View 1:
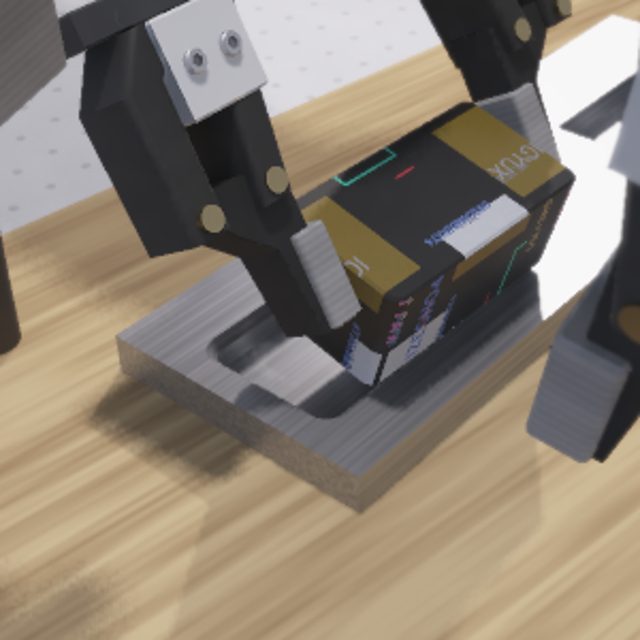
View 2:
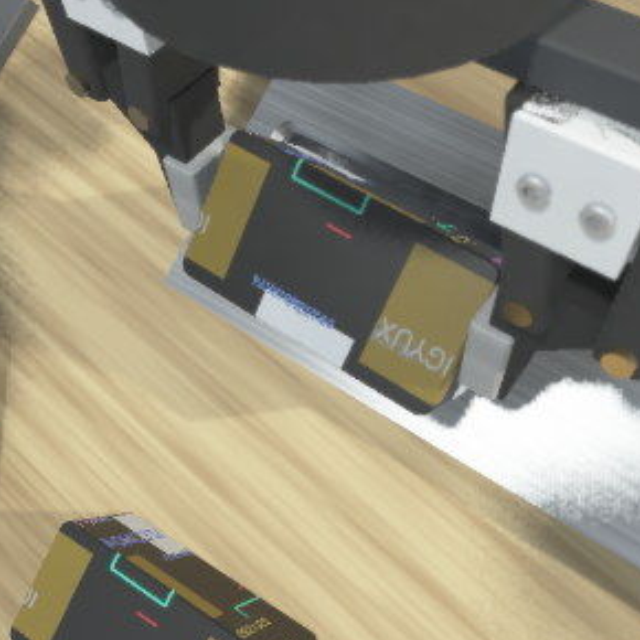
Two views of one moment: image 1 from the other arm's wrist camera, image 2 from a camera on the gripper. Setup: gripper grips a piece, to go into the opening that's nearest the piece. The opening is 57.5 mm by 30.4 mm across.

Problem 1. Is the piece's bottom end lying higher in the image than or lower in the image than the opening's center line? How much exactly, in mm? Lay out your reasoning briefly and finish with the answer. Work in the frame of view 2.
Leading end at (375, 268), opening at (358, 239)
Gap along the axis ≈ 5.1 mm
Pushed straight in, it lands at (381, 274)
Its miss has a component of 36.6 px toward the bottom of the picture
Scale that way ≈ 4.61 px/mm
Offset = 36.6 / 4.61 = 7.9 mm
Answer: 7.9 mm lower

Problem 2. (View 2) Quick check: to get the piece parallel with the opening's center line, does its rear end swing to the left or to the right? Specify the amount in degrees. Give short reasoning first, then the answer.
Leading end at (375, 268)
20 mm back along its center line: (333, 269)
If it were straight, that would be at (345, 242)
The difference has a component of 13.0 px to the left
At about 5.32 px/mm, that's 13.0 / 5.32 = 2.4 mm
Its rear end leans asin(2.4 / 20) = 7° that way, so its leading end points to the right
Answer: 7 deg right

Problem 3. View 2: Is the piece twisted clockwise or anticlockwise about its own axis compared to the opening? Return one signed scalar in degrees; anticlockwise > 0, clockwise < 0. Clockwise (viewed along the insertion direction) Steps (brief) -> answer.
Across its leading end, its midline runs from (346, 329) to (405, 204)
Matched to the opening, that would run from (347, 329) to (404, 203)
So it's rolled about 1° clockwise
Answer: -1

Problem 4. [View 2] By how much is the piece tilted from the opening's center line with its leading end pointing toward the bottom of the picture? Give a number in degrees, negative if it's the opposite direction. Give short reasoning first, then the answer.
Leading end at (375, 268)
20 mm back along its center line: (333, 269)
If it were straight, that would be at (345, 242)
The difference has a component of 24.4 px toward the bottom of the picture
At about 5.45 px/mm, that's 24.4 / 5.45 = 4.5 mm
Its rear end leans asin(4.5 / 20) = 13° that way, so its leading end points toward the top of the picture
Answer: -13
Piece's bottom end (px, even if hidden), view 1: (406, 278)
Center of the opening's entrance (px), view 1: (363, 310)
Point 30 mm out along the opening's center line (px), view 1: (364, 181)
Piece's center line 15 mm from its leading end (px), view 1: (424, 223)
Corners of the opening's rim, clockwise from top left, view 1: (209, 350), (392, 223), (508, 273), (328, 416)
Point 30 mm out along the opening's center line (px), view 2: (309, 193)
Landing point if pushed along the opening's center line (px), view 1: (406, 299)

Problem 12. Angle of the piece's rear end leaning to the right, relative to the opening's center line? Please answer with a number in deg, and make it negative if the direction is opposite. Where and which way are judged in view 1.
12

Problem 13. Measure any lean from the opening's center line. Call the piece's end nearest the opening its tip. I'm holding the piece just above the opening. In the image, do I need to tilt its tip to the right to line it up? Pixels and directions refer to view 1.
Yes

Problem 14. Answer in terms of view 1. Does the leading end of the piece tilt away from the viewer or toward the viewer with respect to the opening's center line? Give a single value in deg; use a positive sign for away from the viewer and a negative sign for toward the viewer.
9

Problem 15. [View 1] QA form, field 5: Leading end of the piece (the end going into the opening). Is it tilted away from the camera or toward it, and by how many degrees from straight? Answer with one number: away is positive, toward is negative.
9°
